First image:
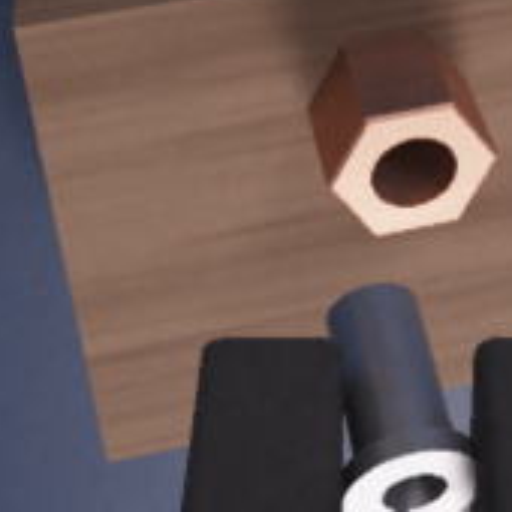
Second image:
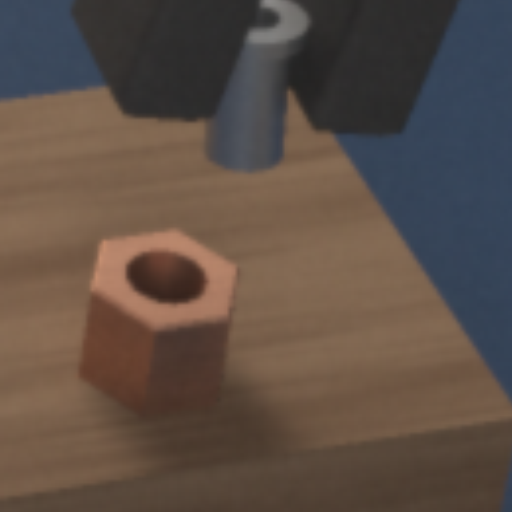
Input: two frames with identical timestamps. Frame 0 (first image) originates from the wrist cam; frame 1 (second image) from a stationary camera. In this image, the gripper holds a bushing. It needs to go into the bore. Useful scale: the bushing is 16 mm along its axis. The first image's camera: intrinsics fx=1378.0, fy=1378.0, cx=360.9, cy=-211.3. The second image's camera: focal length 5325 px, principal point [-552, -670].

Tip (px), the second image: [242, 152]
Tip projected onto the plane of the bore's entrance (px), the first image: [341, 198]
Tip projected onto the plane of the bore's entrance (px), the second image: [224, 259]
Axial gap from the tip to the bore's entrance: 14.5 mm
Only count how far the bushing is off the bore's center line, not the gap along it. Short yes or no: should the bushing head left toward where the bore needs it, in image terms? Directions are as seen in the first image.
No
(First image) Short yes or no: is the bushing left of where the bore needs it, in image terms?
Yes
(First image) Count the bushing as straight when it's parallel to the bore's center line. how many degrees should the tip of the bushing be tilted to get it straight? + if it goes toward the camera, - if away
-9°
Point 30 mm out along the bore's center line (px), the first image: [503, 433]
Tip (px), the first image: [372, 313]
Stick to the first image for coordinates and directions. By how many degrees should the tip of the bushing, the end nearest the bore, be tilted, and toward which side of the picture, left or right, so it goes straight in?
2° to the left
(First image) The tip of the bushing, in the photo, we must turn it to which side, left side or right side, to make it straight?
left
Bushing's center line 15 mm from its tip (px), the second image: [253, 26]
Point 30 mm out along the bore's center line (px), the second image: [203, 52]
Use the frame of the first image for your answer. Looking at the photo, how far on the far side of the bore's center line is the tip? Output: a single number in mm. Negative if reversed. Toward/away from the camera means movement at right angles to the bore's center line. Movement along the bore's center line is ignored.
0.2
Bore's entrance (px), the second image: [166, 277]
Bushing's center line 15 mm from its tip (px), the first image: [411, 478]
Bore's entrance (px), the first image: [414, 172]
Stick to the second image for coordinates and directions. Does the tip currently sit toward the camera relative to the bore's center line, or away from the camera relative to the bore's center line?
Away
